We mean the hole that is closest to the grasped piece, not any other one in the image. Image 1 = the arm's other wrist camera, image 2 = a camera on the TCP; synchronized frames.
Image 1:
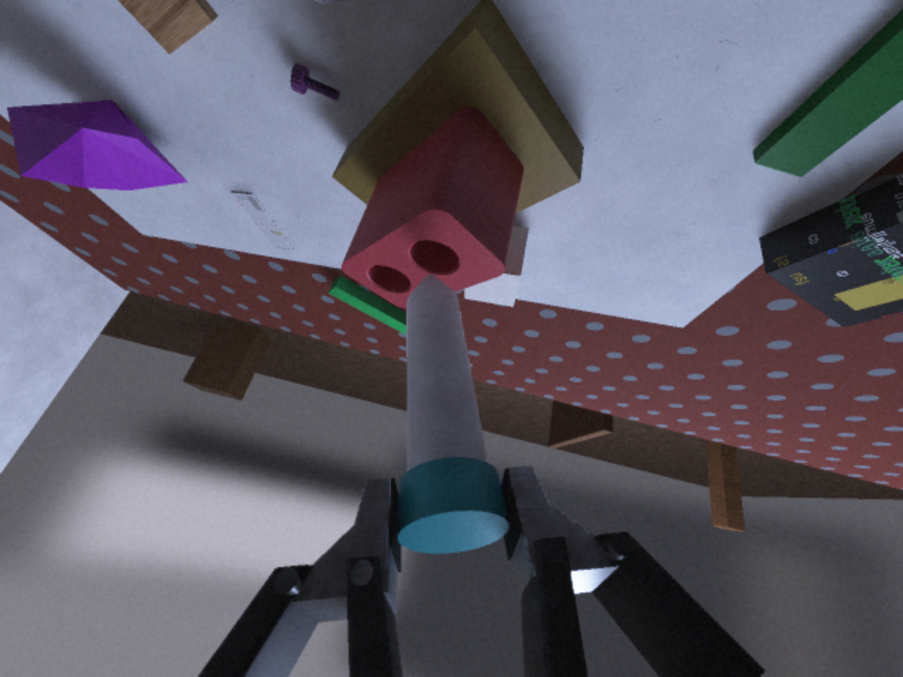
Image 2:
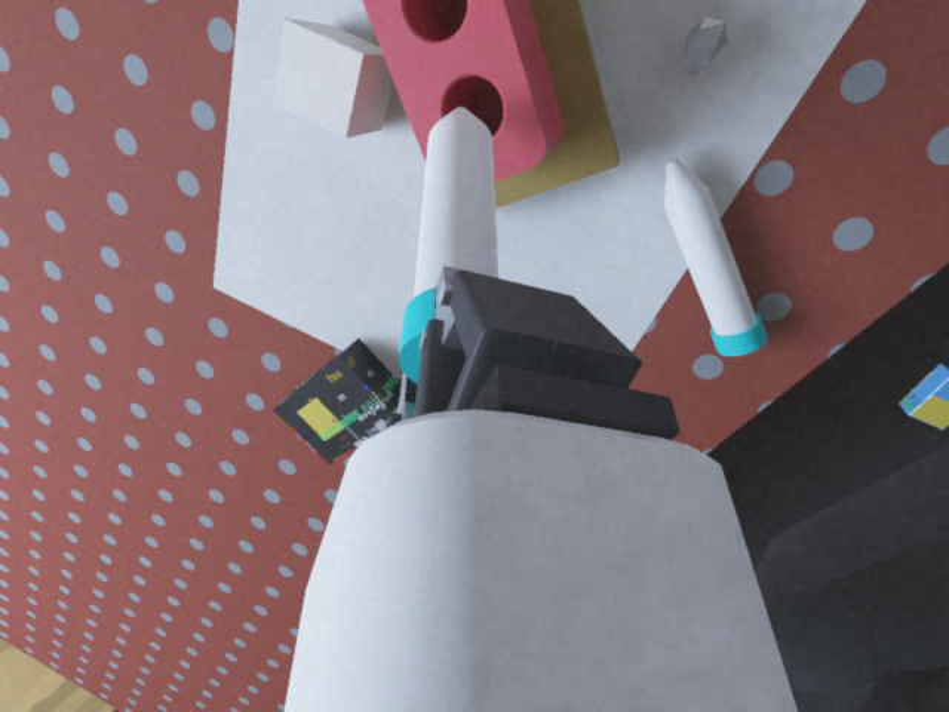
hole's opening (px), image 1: (433, 258)
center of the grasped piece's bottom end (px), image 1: (430, 279)
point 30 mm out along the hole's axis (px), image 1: (419, 307)
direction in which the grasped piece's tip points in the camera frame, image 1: [-0.09, -0.67, 0.74]
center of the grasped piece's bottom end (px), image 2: (461, 114)
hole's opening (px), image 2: (472, 111)
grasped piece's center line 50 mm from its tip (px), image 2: (459, 192)
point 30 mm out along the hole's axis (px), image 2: (450, 116)
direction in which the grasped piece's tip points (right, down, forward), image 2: [0.00, -0.80, 0.60]
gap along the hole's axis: 12.0 mm
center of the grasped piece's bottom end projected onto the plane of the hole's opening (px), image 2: (469, 112)
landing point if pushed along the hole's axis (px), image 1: (435, 260)
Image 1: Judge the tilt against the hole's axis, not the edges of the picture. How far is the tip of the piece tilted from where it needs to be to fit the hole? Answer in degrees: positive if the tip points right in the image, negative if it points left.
-12°
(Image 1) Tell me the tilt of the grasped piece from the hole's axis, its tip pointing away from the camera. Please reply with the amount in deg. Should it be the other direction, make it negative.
27
